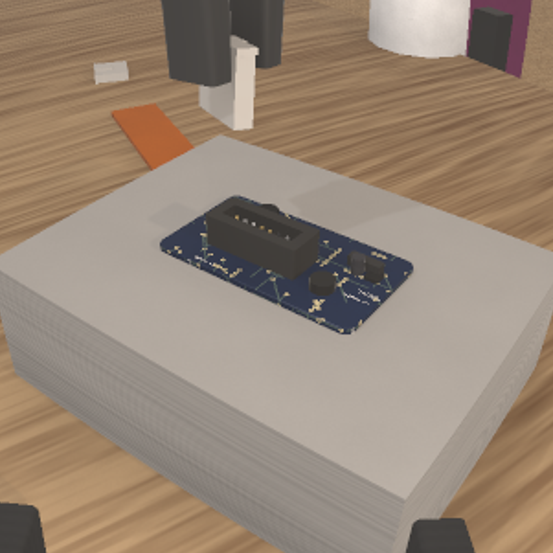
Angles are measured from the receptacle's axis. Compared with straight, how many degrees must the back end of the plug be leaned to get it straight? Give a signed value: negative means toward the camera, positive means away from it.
-6°

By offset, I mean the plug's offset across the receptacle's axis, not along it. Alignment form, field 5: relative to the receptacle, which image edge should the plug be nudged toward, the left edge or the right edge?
Right edge

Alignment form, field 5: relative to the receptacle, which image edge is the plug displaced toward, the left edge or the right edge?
Left edge

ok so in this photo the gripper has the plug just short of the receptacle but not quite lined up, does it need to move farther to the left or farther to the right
farther to the right

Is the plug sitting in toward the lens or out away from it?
out

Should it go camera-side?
Yes.
